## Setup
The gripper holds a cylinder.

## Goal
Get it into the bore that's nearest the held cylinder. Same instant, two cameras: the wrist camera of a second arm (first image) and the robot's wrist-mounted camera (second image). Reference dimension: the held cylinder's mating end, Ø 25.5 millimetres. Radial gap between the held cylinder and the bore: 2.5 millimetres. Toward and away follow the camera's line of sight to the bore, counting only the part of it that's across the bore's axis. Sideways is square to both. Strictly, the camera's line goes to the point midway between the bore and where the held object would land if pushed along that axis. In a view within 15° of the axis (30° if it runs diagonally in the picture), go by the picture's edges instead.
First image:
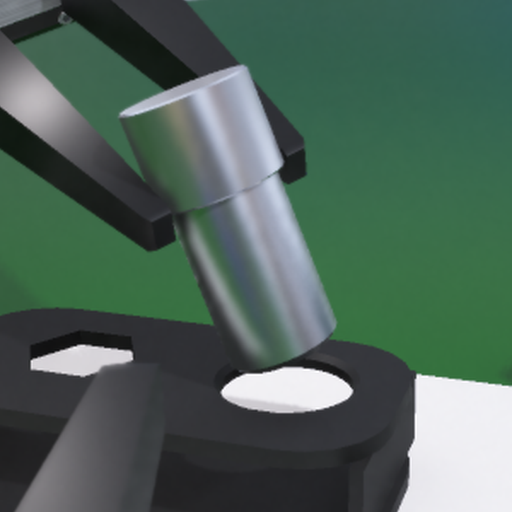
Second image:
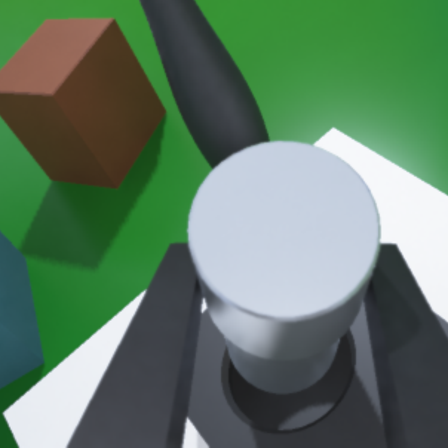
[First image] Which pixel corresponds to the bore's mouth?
(287, 379)
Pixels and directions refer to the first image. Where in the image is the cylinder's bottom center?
(286, 349)
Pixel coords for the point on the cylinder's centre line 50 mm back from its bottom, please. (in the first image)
(203, 143)
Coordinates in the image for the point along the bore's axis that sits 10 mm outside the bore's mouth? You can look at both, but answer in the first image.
(287, 337)
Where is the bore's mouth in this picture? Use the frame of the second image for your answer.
(287, 360)
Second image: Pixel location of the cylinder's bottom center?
(282, 335)
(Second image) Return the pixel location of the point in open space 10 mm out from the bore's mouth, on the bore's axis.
(274, 339)
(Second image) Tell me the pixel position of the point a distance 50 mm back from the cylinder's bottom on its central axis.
(284, 253)
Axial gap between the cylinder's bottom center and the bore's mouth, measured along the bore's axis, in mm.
8.2 mm
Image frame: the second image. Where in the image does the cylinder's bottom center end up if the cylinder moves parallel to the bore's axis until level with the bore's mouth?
(291, 352)
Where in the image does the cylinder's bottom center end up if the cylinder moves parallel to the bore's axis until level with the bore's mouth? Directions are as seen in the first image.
(286, 383)
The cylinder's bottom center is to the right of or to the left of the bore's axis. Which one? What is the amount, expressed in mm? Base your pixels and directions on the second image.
Right, 1.9 mm
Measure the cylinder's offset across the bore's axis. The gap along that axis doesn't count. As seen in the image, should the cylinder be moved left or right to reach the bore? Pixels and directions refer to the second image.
Left
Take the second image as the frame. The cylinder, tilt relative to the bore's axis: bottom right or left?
Left
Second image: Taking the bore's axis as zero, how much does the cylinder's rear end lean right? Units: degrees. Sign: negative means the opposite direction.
7.9
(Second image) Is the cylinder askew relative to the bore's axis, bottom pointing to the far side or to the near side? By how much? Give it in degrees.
Far side, 19.9°
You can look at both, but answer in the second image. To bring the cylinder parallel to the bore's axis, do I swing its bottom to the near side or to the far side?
Near side
